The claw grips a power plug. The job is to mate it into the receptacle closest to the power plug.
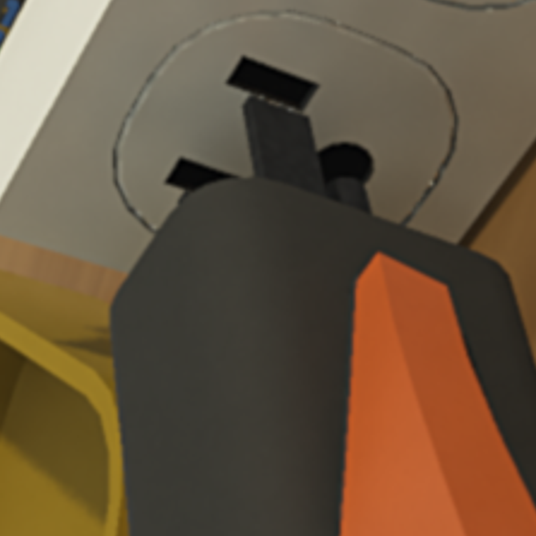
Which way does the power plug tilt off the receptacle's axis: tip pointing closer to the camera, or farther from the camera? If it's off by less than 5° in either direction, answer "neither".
neither

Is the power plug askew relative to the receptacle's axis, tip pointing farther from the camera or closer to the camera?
Closer

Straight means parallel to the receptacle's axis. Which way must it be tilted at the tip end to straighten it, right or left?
left

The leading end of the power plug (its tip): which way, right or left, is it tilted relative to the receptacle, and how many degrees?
Right, 2°

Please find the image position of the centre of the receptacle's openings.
[288, 151]

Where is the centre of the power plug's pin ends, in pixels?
[289, 174]

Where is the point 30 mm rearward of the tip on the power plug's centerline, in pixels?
[335, 409]

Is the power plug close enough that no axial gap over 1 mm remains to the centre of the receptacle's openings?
No

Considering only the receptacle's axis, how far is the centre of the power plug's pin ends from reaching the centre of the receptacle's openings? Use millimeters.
4 mm

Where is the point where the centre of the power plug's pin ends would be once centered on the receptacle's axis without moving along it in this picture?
[294, 175]

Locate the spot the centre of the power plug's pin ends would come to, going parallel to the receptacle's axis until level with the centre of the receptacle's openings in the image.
[283, 150]

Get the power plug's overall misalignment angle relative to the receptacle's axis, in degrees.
3°
